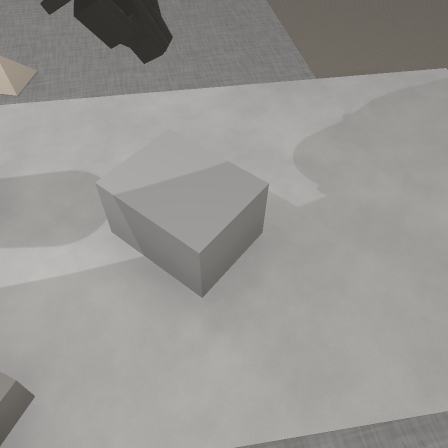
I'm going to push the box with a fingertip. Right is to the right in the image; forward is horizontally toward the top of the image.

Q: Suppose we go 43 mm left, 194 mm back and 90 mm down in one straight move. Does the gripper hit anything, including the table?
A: No
